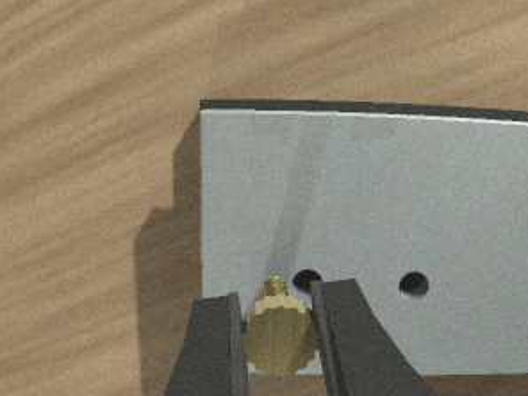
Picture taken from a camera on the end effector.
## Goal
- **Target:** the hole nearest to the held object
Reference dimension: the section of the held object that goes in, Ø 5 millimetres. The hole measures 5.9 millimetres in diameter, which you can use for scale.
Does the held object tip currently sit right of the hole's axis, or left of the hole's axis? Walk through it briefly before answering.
Tip at (273, 288), hole at (307, 284)
Gap along the axis ≈ 0.3 mm
Pushed straight in, it lands at (273, 288)
Its miss has a component of 33.6 px left
Scale that way ≈ 5.34 px/mm
Offset = 33.6 / 5.34 = 6.3 mm
Answer: left
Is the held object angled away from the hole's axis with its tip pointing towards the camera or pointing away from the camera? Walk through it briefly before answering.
Tip at (273, 288)
20 mm back along its center line: (279, 333)
If it were straight, that would be at (271, 330)
The difference has a component of 3.5 px away from the camera
At about 5.86 px/mm, that's 3.5 / 5.86 = 0.6 mm
Its back end leans asin(0.6 / 20) = 2° that way, so its tip points towards the camera
Answer: towards
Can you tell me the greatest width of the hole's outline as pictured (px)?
31
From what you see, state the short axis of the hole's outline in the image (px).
30
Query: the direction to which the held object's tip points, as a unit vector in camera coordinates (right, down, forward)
[-0.01, -0.27, 0.96]
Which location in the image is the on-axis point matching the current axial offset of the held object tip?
(307, 284)
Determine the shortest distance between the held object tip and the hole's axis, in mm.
6.3
